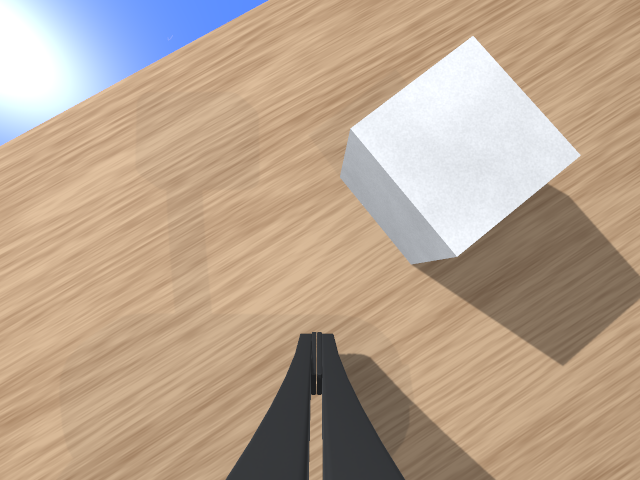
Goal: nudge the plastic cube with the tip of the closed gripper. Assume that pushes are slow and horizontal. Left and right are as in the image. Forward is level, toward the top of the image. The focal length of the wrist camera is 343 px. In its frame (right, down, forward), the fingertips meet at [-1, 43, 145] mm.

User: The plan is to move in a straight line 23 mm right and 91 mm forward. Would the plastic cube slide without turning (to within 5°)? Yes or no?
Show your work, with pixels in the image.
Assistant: The push goes from [316, 341] to [367, 135].
In the image, it goes mostly up.
The center of mass is at [437, 168]. Projected to the push's height, it's at [424, 179].
The push's line passes left of the center of mass.
Pushing up, left of the center of mass, turns it clockwise.
Answer: No
